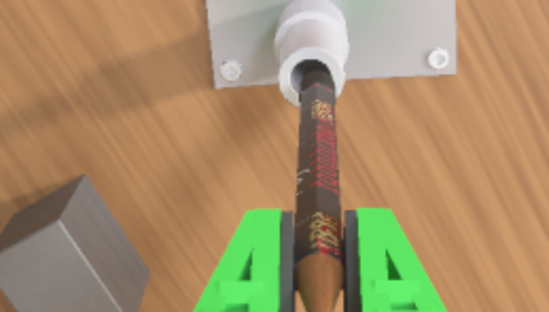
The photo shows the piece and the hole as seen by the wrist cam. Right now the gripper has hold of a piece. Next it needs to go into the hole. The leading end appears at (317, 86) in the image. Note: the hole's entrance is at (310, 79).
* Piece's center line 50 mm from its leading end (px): (318, 168)
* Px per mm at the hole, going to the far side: 4.2
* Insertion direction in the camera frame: [0.02, -0.49, 0.87]
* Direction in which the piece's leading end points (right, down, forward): [0.02, -0.49, 0.87]
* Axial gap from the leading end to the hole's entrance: 10.0 mm
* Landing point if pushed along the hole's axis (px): (317, 74)

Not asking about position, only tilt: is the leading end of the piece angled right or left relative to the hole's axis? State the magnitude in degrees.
0.0 deg

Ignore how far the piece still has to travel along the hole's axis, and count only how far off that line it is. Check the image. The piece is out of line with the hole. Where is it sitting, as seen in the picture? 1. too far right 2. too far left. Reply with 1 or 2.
1

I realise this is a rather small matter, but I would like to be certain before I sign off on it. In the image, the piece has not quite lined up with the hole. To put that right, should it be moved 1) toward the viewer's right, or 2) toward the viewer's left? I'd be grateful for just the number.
2
